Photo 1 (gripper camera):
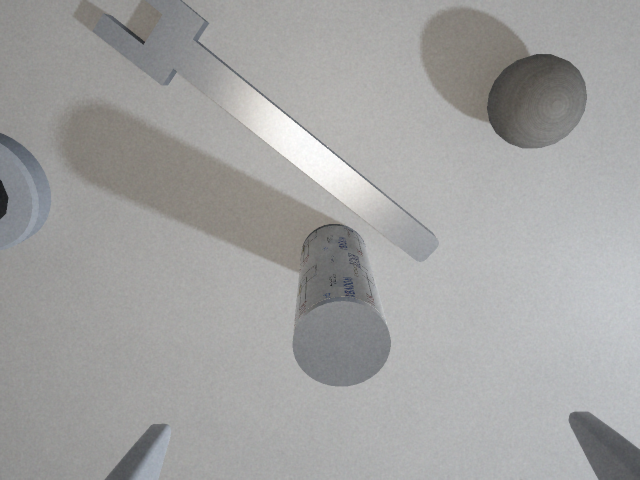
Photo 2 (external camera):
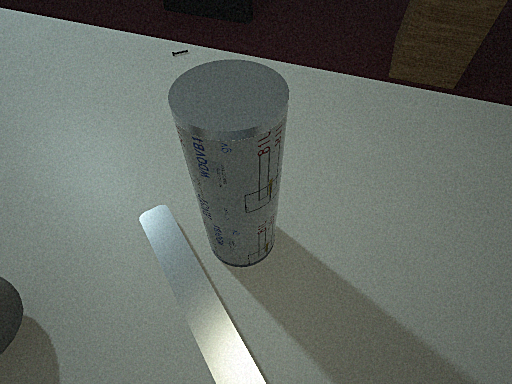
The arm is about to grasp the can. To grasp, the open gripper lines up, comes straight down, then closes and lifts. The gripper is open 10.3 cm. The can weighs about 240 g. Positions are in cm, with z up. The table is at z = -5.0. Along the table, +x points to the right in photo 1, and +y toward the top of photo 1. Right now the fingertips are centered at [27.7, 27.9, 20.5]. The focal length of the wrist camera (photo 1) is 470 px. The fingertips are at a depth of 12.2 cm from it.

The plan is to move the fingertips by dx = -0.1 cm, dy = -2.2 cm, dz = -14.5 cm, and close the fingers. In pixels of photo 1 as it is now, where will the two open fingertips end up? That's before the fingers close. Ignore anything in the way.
[249, 277] and [431, 271]

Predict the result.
It slips out as the fingers close.
